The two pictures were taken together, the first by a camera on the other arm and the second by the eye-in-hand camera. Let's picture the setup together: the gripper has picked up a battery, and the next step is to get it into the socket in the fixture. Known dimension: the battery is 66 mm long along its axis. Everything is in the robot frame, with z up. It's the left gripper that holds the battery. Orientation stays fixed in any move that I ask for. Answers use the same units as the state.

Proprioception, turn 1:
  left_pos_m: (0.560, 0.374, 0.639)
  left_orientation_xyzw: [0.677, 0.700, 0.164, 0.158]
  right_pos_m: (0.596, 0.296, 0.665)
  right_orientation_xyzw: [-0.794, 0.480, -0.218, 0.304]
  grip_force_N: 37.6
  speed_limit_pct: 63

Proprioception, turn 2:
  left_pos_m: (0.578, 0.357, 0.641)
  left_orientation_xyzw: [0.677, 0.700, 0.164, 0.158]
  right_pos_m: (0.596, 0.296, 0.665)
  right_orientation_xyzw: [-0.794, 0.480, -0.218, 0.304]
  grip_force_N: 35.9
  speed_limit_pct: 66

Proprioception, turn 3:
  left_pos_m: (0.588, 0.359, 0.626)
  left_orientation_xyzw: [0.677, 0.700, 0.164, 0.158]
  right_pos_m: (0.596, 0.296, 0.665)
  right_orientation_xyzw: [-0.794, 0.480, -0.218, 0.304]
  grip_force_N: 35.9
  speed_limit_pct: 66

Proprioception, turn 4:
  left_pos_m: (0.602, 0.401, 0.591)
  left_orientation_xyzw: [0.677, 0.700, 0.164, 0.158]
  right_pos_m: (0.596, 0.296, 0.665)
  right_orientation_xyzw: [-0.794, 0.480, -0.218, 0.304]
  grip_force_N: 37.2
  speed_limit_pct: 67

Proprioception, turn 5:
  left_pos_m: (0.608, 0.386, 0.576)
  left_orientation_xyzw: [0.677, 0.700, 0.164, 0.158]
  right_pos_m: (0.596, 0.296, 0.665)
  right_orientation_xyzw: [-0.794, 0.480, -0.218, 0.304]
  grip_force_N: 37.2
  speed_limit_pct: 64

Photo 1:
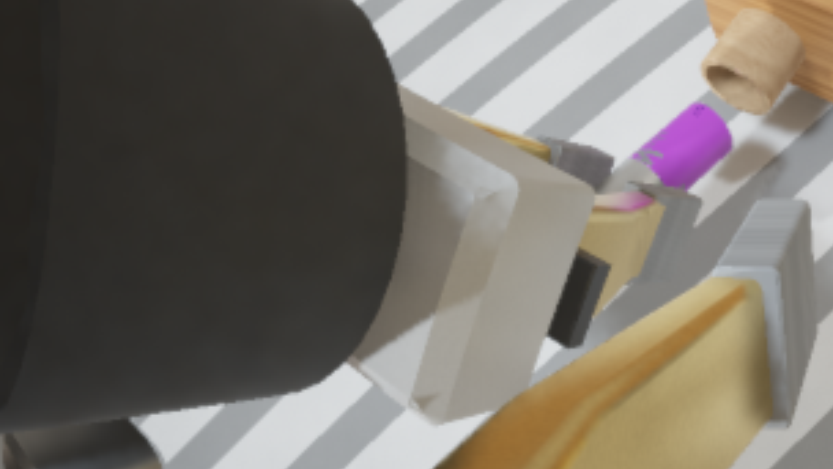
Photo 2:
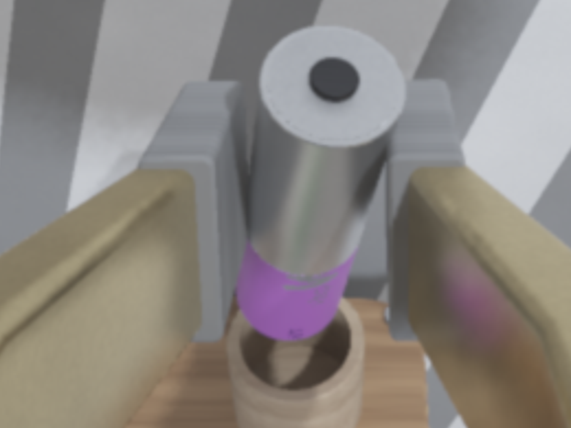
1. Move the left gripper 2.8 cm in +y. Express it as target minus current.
(0.000, 0.028, 0.000)
